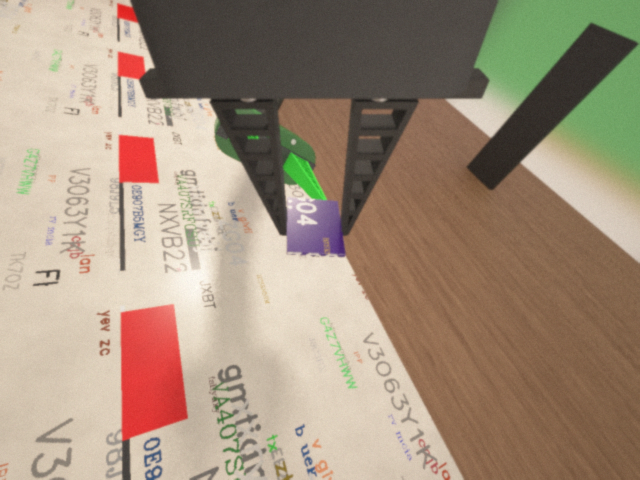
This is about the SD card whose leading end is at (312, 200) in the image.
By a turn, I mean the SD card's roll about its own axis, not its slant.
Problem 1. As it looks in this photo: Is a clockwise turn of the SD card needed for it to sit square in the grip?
no
